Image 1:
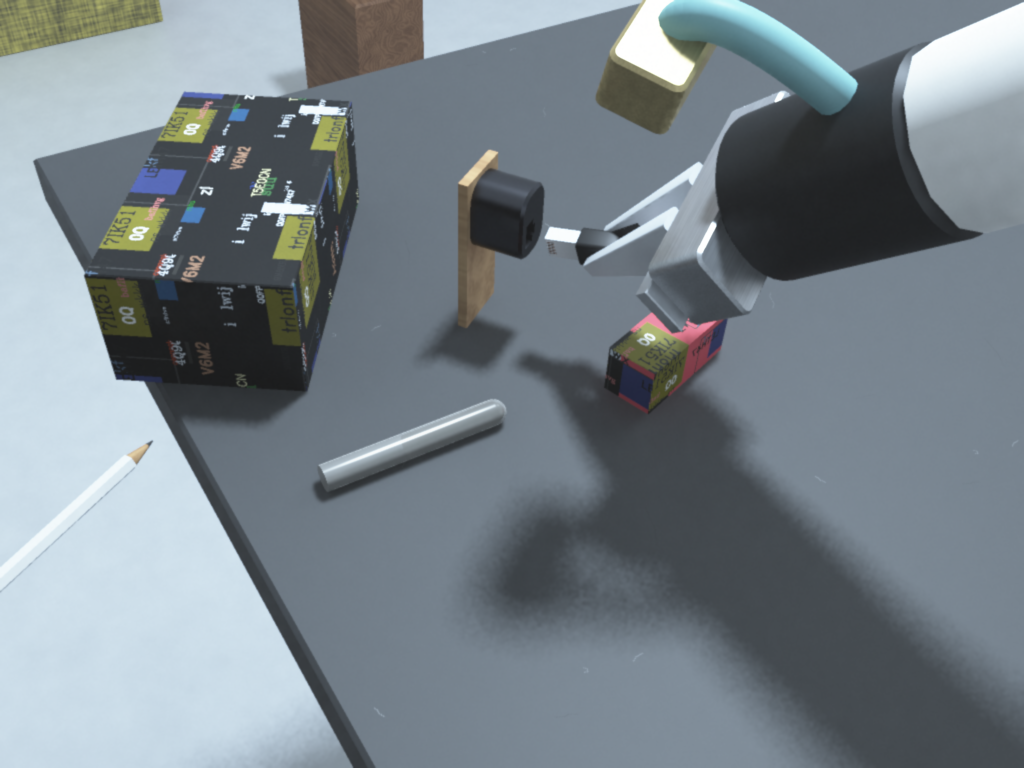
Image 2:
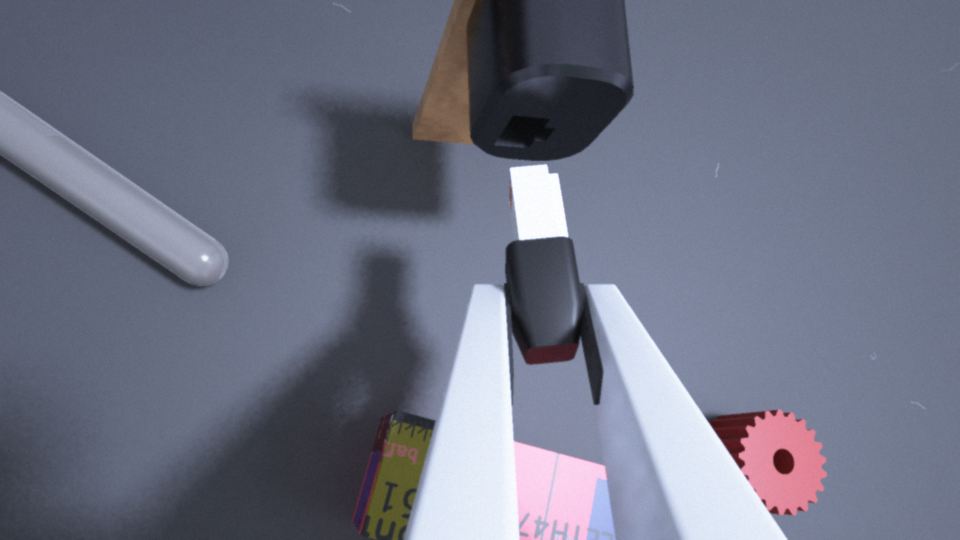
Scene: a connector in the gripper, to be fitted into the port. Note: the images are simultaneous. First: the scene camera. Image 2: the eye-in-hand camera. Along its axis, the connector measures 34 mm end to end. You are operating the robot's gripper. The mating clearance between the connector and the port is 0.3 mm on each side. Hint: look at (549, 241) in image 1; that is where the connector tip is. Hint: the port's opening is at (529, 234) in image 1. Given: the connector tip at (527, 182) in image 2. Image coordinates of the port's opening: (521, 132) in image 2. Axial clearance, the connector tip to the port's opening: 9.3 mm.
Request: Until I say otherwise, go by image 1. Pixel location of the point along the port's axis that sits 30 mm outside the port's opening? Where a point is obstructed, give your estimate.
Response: (592, 253)

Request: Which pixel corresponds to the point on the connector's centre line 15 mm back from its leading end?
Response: (581, 246)

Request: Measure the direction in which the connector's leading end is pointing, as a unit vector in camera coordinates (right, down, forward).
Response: [-0.91, -0.18, 0.38]

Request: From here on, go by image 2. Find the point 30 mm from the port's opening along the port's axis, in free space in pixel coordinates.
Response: (530, 287)

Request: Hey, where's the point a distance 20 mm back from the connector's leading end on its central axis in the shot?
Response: (541, 280)

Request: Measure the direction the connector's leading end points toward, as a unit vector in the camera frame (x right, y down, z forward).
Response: [-0.10, -0.91, 0.40]

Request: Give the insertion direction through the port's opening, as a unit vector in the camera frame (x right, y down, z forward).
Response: [-0.04, -0.97, 0.25]

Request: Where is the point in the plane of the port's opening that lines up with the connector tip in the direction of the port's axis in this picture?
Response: (524, 136)

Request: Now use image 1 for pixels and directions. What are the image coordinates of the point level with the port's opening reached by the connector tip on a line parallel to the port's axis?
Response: (530, 235)

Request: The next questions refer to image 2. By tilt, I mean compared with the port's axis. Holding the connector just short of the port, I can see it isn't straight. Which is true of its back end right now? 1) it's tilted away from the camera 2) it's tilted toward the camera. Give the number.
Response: 2

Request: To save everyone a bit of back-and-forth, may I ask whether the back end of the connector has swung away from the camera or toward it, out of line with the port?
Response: Toward

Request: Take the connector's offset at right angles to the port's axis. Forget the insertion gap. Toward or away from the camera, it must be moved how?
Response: Toward the camera

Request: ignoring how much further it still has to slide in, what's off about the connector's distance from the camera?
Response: it's too far

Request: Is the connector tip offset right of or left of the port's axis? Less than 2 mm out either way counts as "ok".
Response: ok

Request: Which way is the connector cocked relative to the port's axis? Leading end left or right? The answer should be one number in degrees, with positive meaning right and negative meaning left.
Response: -4

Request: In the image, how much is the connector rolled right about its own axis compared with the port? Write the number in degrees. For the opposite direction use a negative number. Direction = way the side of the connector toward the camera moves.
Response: -15

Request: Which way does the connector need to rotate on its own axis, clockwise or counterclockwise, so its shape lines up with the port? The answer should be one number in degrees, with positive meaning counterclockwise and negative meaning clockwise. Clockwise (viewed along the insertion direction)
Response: -15

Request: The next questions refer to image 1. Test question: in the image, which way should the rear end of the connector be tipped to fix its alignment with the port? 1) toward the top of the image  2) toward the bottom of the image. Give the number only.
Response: 2
